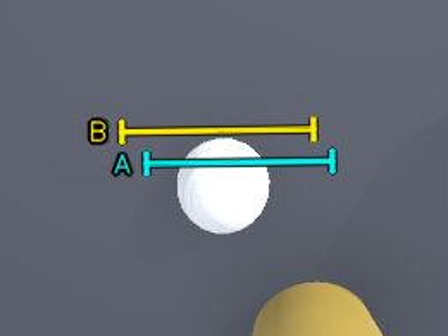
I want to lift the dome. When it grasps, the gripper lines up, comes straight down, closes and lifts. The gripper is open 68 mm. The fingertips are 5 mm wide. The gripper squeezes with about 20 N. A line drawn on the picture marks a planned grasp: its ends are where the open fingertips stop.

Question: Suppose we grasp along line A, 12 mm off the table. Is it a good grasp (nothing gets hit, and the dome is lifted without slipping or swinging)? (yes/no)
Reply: no
